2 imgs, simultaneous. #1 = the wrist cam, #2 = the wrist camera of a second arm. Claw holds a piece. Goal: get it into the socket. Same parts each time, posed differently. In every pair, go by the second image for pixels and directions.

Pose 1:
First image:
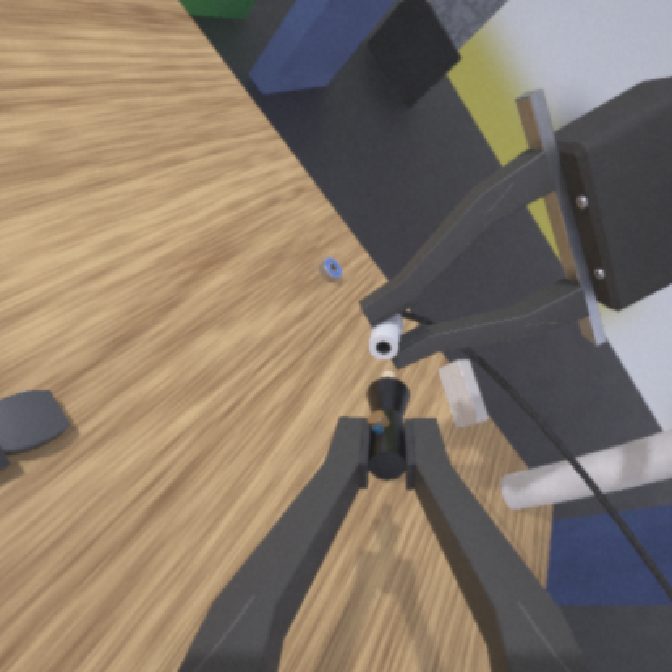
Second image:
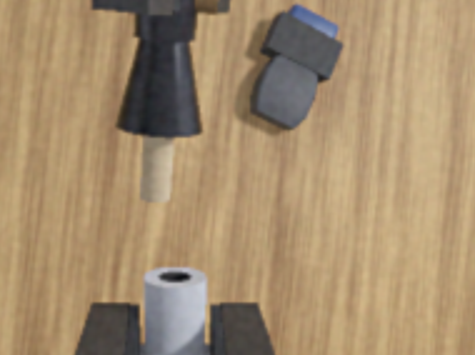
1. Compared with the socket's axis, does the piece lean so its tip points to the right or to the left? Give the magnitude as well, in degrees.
Left, 4°
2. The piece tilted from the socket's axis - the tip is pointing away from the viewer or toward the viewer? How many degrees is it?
Away, 6°

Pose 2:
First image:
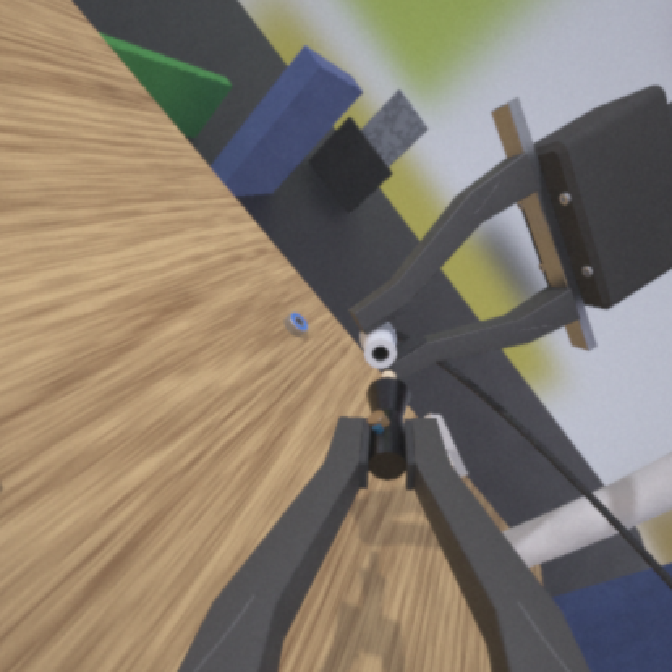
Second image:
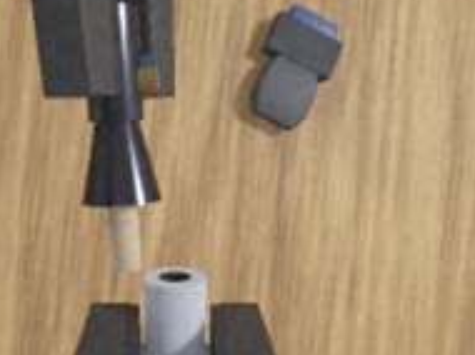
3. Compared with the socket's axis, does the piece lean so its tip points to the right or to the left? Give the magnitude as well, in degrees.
Right, 3°
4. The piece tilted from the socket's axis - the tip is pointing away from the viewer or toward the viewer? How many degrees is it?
Toward, 7°

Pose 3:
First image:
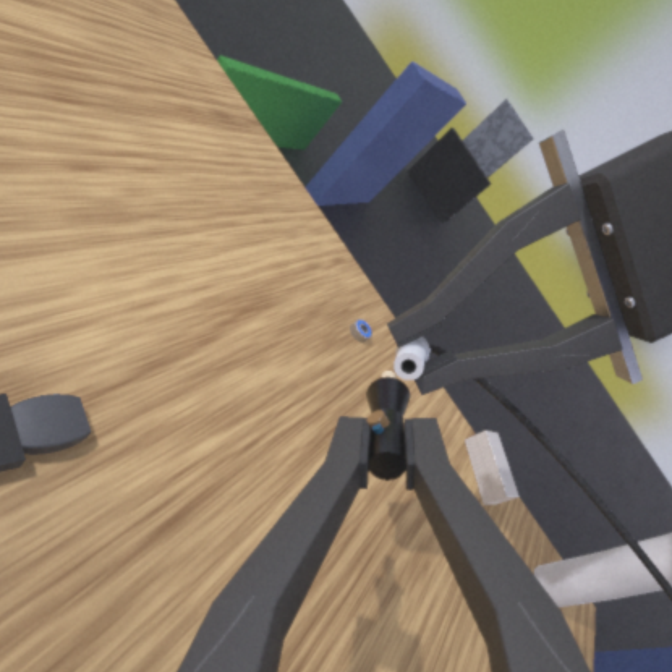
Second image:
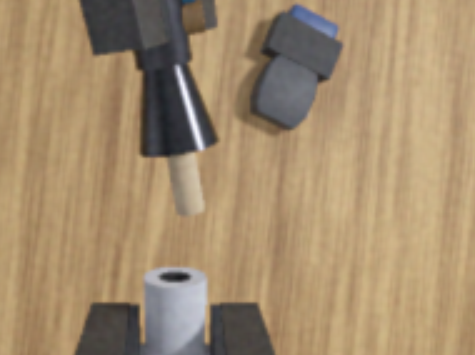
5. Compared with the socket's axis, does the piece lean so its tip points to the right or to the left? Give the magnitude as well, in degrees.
Right, 10°
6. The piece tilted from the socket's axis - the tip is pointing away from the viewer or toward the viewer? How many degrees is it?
Away, 4°

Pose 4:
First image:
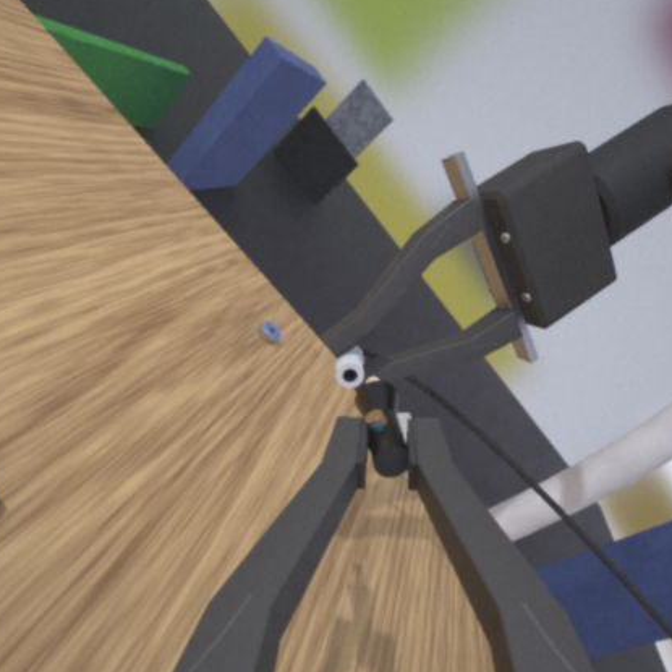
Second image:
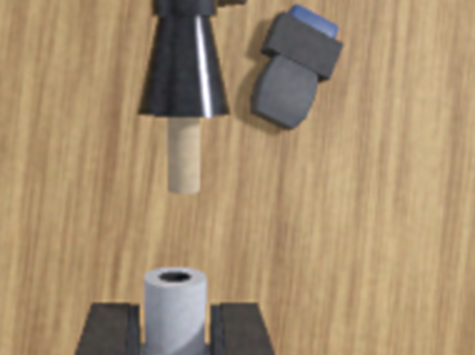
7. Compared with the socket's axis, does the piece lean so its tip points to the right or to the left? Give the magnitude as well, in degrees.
0°
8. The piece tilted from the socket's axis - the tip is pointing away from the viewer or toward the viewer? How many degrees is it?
0°

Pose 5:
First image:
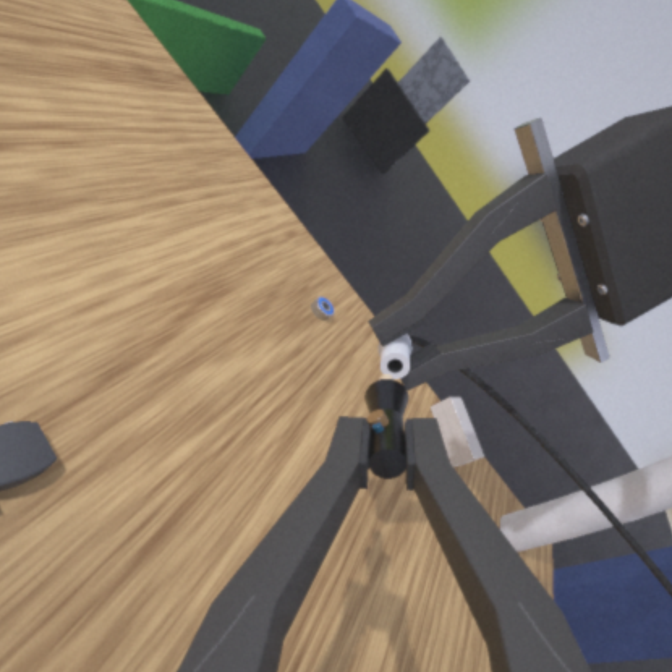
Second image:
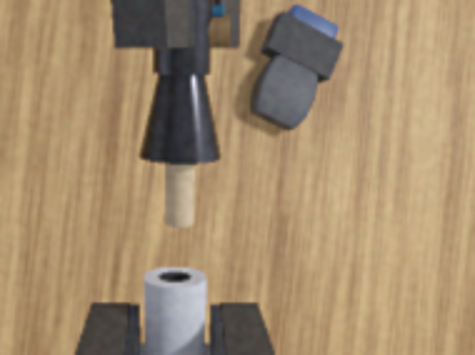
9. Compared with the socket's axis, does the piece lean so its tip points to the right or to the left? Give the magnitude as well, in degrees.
Left, 1°
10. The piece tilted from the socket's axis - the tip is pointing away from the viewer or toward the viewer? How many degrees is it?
Away, 2°
